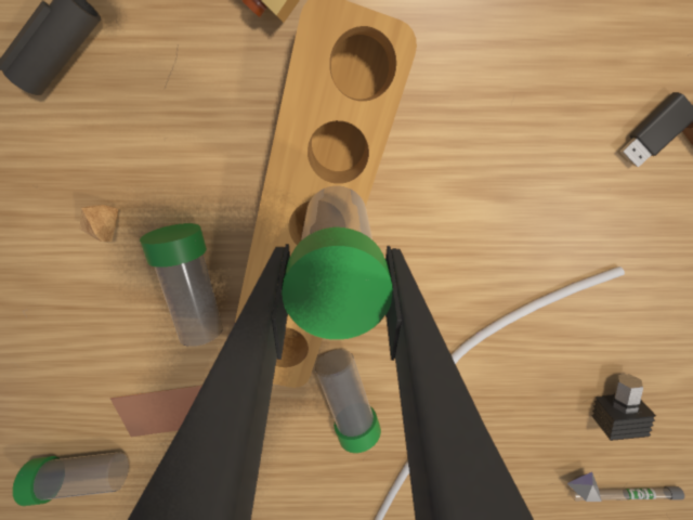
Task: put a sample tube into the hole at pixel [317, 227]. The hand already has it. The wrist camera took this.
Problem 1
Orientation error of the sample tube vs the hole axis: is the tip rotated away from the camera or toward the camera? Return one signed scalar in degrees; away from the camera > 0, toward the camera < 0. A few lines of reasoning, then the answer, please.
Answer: If it were straight, the sample tube would be seen about 18° from end-on
It's seen about 20° from end-on
Its tail end leans 20 - 18 = 2° away from the camera, so its tip points toward the camera
So: -2

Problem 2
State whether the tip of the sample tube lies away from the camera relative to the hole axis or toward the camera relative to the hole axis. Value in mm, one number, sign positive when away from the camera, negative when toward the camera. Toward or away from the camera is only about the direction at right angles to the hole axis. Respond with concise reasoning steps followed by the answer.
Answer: Tip at (336, 214), hole at (317, 227)
Gap along the axis ≈ 22.4 mm
Pushed straight in, it lands at (337, 200)
Its miss has a component of 29.6 px toward the camera
Scale that way ≈ 1.88 px/mm
Offset = 29.6 / 1.88 = 15.7 mm
So: -15.7

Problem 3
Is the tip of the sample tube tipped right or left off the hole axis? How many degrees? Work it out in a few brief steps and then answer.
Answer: Tip at (336, 214)
50 mm back along its center line: (337, 265)
If it were straight, that would be at (335, 260)
The difference has a component of 2.6 px right
At about 3.01 px/mm, that's 2.6 / 3.01 = 0.9 mm
Its tail end leans asin(0.9 / 50) = 1° that way, so its tip points left
So: left, 1°

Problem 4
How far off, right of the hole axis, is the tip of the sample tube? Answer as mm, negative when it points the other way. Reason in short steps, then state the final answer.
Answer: Tip at (336, 214), hole at (317, 227)
Gap along the axis ≈ 22.4 mm
Pushed straight in, it lands at (337, 200)
Its miss has a component of 16.9 px right
Scale that way ≈ 1.97 px/mm
Offset = 16.9 / 1.97 = 8.6 mm
So: 8.6
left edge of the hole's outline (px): (288, 224)
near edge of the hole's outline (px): (319, 200)
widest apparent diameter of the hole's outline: 57 px
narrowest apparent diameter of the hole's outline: 53 px
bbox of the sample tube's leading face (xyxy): [310, 188, 363, 238]
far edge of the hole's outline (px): (314, 253)
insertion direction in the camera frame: [-0.02, -0.41, 0.91]
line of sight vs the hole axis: 20°
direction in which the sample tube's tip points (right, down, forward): [-0.04, -0.45, 0.89]
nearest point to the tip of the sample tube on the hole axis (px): (314, 244)
